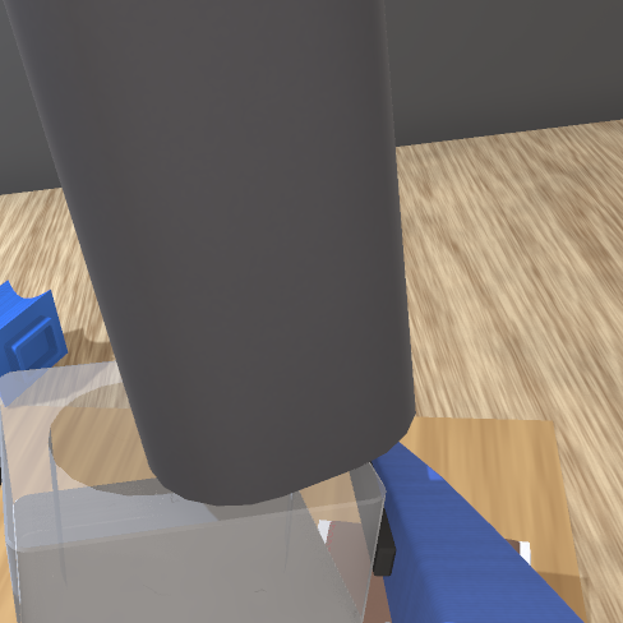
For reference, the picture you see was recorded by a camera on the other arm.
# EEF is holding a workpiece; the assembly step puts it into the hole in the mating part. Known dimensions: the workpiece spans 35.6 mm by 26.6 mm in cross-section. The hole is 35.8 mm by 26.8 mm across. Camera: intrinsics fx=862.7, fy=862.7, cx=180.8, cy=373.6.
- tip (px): [279, 427]
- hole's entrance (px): [175, 428]
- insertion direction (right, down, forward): [-0.01, 0.84, 0.55]
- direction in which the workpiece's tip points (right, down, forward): [0.21, 0.80, 0.56]
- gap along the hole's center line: 6.2 mm
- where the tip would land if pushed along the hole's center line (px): [276, 464]
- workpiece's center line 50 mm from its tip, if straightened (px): [314, 20]

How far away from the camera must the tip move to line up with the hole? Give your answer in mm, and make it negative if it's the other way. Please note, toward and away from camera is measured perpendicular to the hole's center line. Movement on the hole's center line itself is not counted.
6.8

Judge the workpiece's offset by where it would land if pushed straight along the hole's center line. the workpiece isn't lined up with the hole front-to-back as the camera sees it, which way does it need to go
back, away from the camera

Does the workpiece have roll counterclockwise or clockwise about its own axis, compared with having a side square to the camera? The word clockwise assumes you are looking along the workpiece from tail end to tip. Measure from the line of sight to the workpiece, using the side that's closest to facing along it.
counterclockwise

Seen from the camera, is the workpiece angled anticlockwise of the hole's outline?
Yes

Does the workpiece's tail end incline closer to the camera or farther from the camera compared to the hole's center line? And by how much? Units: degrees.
closer, 2°

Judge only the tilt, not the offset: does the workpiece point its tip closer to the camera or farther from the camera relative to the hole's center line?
farther
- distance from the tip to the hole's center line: 15.8 mm
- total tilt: 13°
